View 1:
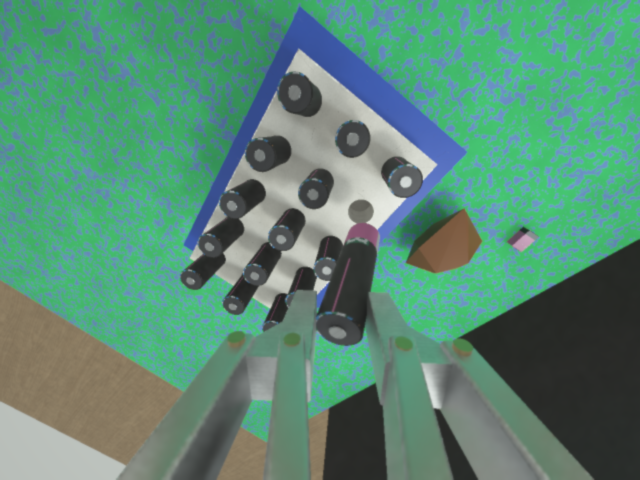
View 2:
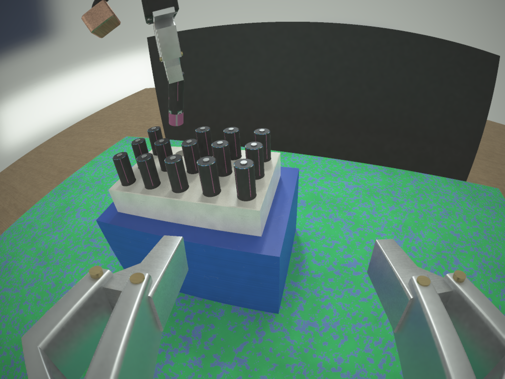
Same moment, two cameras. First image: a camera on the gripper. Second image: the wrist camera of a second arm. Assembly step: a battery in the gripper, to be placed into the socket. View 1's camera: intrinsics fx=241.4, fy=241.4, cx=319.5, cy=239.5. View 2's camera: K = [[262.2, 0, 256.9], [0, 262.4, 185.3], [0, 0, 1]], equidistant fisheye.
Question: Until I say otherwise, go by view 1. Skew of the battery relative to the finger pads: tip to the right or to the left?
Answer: right
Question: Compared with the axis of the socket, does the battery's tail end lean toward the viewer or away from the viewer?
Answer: away
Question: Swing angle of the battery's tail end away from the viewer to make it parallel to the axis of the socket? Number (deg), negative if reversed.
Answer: -7
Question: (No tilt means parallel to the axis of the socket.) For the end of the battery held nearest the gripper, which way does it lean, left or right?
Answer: left
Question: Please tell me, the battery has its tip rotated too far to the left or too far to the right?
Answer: Too far to the right.
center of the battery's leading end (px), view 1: (363, 236)
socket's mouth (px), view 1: (360, 211)
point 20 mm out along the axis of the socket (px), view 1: (361, 221)
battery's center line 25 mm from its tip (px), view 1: (356, 262)
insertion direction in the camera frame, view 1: [0.13, -0.42, 0.90]
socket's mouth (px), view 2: (181, 153)
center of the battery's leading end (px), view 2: (176, 122)
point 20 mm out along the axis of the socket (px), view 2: (179, 139)
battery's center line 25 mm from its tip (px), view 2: (176, 104)
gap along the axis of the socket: 42.6 mm
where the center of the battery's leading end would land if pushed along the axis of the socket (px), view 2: (182, 153)
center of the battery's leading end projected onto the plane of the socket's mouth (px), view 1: (361, 212)
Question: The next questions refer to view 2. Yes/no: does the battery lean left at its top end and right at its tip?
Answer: no
